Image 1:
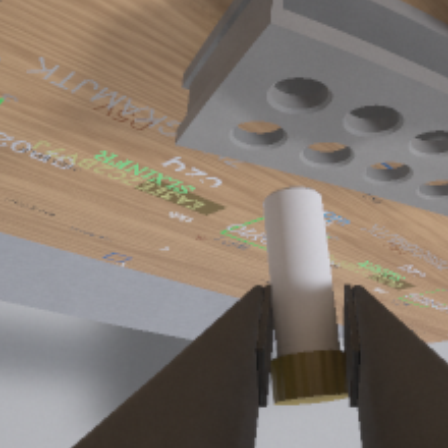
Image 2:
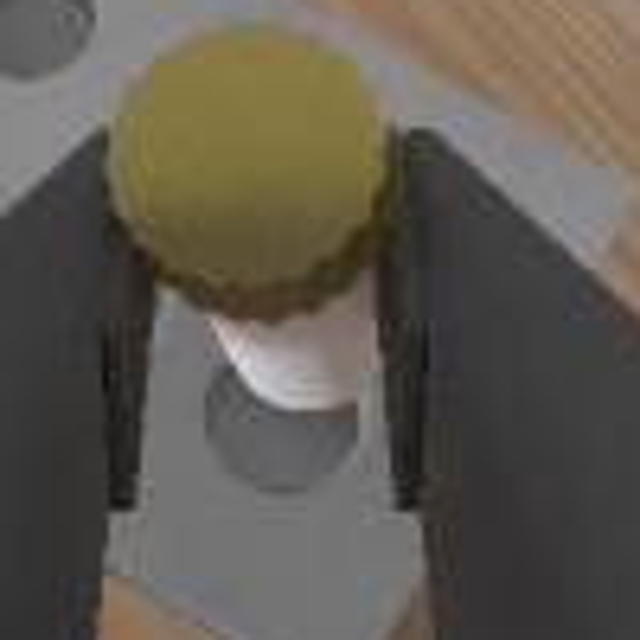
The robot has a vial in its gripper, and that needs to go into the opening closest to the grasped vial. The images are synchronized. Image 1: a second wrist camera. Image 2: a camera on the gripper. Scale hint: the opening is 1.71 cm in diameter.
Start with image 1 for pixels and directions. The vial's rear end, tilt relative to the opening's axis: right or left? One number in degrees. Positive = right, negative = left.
6
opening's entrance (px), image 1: x=299, y=96
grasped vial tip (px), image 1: x=292, y=198
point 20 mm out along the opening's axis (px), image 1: x=299, y=156
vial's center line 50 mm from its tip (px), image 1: x=312, y=383
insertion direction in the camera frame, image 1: [0.00, -0.96, 0.28]
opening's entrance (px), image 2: x=287, y=412
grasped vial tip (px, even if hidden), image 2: x=310, y=333
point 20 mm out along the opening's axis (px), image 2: x=289, y=371
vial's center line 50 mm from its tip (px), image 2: x=251, y=169
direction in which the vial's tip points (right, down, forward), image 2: [0.11, 0.36, 0.93]
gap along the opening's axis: 32.4 mm
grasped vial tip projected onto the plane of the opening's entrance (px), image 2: x=303, y=404
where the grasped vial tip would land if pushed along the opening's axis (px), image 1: x=293, y=98
